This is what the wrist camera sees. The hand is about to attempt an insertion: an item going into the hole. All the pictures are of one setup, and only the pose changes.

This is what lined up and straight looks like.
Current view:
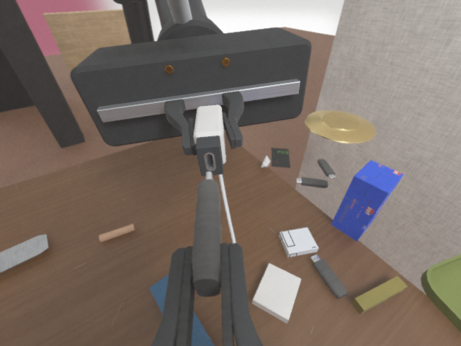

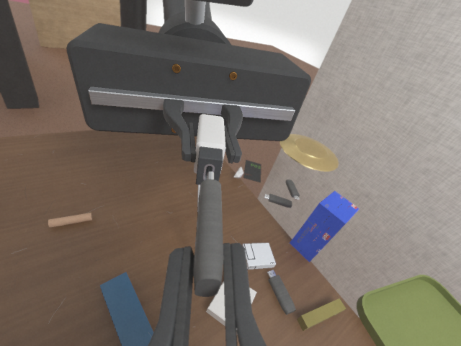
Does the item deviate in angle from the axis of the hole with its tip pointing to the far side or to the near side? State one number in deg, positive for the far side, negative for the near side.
0

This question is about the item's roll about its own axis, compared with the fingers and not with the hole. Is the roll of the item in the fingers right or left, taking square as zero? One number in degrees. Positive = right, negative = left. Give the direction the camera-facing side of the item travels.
+15

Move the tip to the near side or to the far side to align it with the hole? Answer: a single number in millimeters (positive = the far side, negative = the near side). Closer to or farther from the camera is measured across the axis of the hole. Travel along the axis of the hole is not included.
+4.2
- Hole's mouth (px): [208, 173]
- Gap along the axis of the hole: 8.3 mm

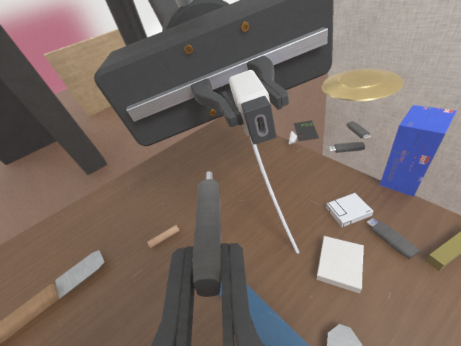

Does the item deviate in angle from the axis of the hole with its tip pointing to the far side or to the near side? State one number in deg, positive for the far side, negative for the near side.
+1

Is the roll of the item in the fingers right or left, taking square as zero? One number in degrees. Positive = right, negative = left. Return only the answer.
+2

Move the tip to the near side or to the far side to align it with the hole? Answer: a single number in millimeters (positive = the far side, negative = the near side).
-10.7
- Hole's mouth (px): [261, 125]
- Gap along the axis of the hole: 11.0 mm

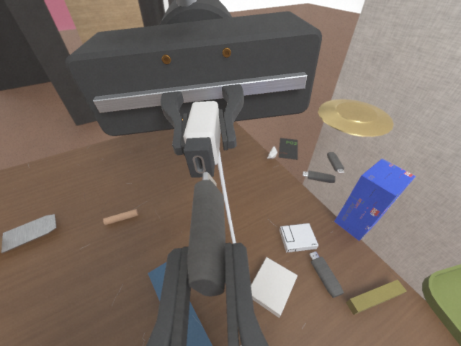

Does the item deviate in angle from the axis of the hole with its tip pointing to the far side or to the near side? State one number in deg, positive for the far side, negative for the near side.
+5

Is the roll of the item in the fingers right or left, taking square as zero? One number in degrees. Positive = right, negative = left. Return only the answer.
-23

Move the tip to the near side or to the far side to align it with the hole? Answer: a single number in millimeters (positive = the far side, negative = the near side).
-0.1
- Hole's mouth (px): [199, 164]
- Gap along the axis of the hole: 7.0 mm

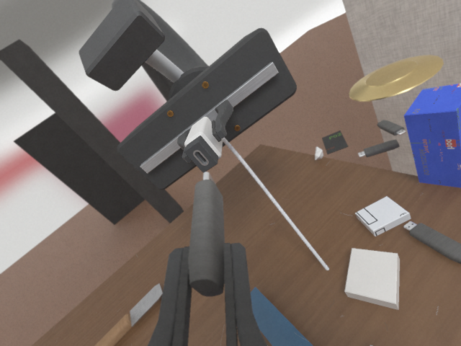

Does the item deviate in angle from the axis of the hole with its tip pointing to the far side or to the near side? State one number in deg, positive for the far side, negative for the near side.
-9

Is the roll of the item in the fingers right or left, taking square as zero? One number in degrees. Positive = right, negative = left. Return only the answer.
-17

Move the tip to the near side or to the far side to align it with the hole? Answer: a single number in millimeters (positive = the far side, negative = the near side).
+7.2
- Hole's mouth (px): [201, 158]
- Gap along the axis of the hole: 28.7 mm

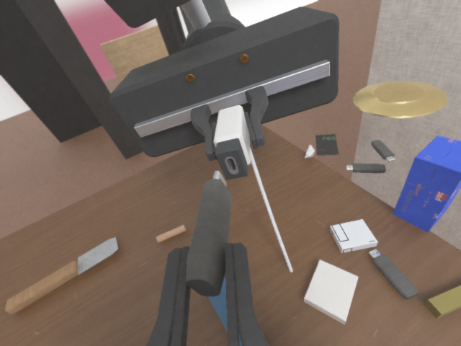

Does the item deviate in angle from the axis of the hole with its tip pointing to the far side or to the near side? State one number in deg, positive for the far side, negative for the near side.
0

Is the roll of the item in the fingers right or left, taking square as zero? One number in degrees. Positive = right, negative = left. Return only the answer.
-20

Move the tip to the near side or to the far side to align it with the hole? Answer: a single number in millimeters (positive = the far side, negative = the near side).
+1.2
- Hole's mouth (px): [232, 165]
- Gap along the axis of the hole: 9.4 mm

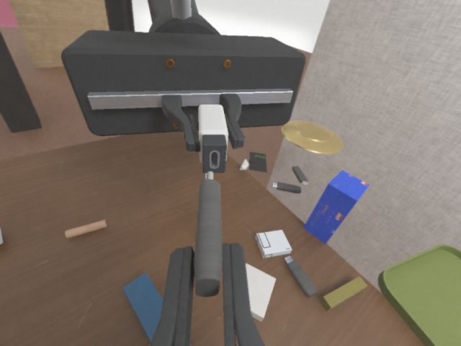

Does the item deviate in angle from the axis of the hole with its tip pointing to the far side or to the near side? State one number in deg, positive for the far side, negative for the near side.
0

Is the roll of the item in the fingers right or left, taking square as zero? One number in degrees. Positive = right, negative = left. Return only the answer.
+10

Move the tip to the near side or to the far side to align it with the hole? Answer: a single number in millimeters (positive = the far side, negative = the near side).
+0.4
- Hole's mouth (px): [214, 159]
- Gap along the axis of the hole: 12.4 mm
